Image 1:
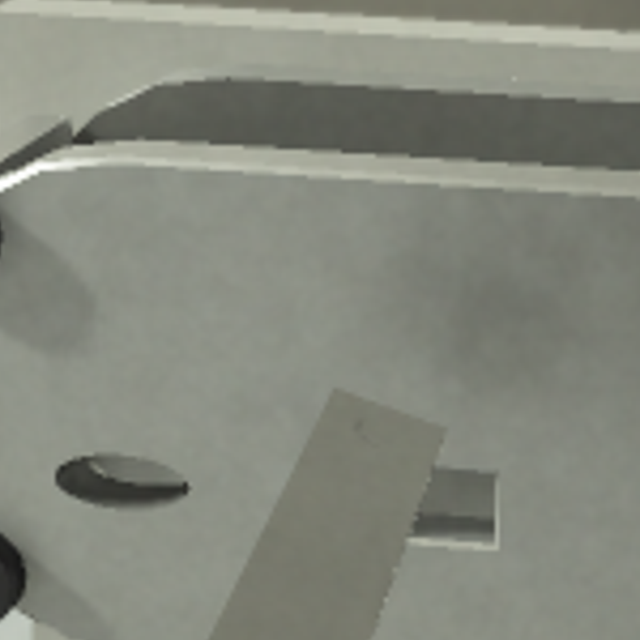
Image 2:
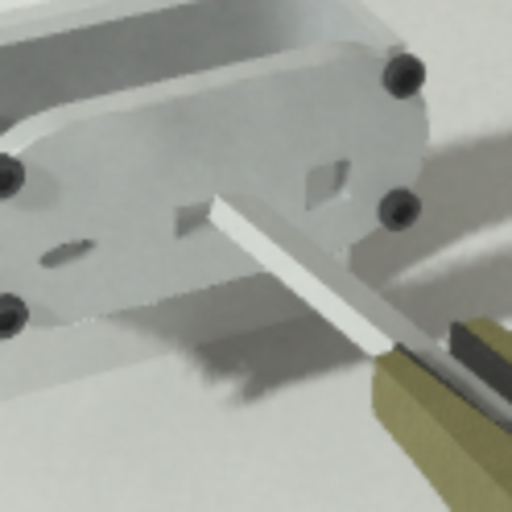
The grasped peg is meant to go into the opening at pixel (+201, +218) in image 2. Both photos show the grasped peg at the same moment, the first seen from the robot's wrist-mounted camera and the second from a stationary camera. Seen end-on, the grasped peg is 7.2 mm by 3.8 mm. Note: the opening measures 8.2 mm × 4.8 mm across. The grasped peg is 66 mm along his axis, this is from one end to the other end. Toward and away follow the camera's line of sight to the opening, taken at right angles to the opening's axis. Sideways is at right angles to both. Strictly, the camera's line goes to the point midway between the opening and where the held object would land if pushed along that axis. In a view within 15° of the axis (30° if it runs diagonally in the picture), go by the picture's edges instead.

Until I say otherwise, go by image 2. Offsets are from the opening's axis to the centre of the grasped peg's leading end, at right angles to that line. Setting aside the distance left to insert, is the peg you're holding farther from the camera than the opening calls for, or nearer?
Nearer
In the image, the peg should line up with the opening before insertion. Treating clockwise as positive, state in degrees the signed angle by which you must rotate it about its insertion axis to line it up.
-19°
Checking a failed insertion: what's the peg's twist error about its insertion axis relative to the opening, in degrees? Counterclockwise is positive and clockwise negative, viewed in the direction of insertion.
-19°
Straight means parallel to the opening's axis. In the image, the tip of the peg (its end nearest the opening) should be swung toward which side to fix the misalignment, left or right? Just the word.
right
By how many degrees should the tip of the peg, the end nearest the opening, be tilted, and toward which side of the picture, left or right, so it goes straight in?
5° to the right
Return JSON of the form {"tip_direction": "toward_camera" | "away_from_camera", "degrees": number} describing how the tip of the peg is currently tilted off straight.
{"tip_direction": "toward_camera", "degrees": 3}
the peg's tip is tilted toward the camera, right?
yes
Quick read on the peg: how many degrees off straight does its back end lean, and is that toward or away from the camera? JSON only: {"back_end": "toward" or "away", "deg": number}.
{"back_end": "away", "deg": 3}
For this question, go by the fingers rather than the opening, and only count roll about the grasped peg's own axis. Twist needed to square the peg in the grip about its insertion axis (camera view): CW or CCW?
CCW
